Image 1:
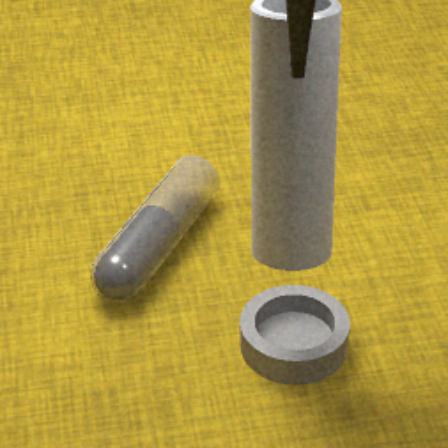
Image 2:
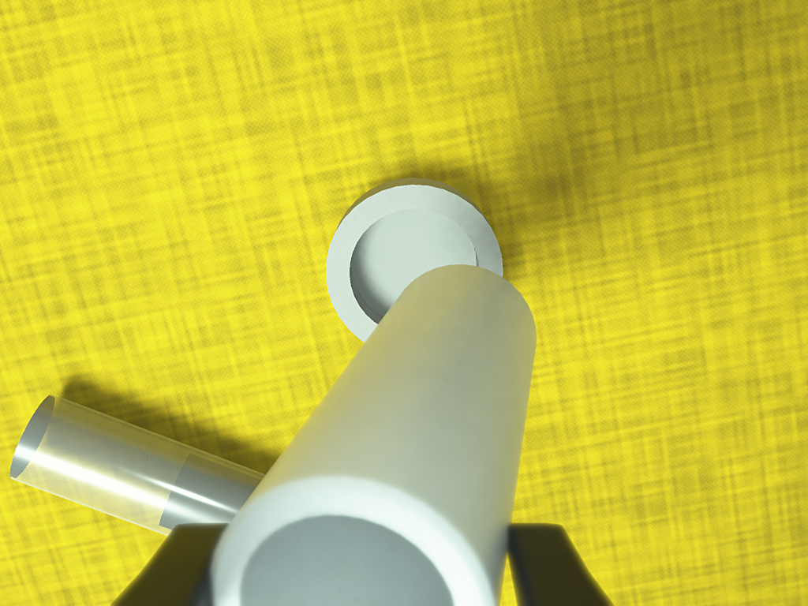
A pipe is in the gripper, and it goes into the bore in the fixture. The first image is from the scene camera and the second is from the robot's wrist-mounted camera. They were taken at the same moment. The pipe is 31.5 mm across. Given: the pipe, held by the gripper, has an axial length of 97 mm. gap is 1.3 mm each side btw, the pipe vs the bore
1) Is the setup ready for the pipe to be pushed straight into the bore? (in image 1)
No. Tilt the pipe's back end 11 deg closer to the camera, pivoting on its tip. Move the pipe 2 mm right and 9 mm farther from the camera. Then guide it straight in.
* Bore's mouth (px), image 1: [294, 321]
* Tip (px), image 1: [291, 250]
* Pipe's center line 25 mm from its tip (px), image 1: [292, 192]
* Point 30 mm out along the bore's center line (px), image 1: [296, 268]
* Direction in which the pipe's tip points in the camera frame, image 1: [0.02, 0.87, 0.50]
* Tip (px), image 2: [461, 336]
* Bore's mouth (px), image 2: [414, 273]
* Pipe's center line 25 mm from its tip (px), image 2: [444, 378]
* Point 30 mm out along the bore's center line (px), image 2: [415, 303]
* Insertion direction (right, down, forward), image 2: [0.00, -0.27, 0.96]
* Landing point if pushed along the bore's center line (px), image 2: [450, 282]
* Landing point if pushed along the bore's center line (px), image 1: [289, 337]
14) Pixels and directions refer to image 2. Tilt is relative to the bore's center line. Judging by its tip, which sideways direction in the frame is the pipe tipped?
Right
